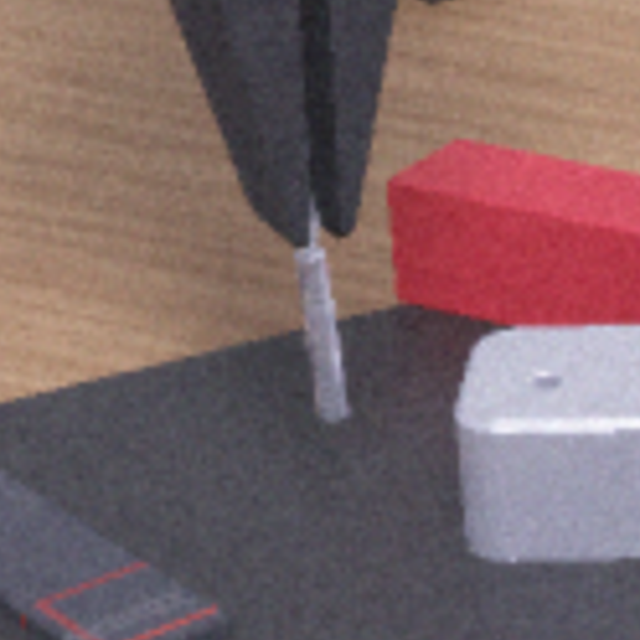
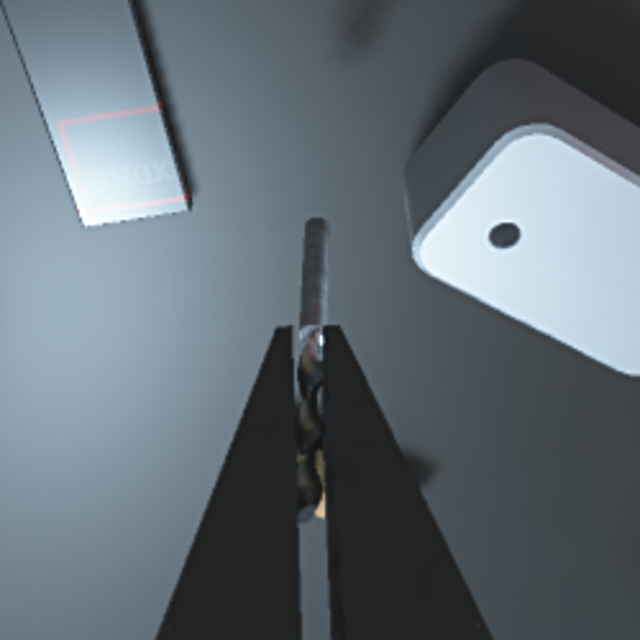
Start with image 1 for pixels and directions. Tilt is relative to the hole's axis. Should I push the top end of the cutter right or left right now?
Right
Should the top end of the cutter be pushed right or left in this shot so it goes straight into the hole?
Right.
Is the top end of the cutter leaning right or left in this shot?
Left.
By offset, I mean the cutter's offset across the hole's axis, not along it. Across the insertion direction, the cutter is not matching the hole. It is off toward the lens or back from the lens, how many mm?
Toward the lens, 9.0 mm.
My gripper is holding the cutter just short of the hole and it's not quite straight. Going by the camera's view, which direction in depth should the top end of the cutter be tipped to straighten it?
Away from the camera
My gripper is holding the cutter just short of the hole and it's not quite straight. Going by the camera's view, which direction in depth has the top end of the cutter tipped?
Toward the camera
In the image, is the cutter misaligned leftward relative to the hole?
Yes
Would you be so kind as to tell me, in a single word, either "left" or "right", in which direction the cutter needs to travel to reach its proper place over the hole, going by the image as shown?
right
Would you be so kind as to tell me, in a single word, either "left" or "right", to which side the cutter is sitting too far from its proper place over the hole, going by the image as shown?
left
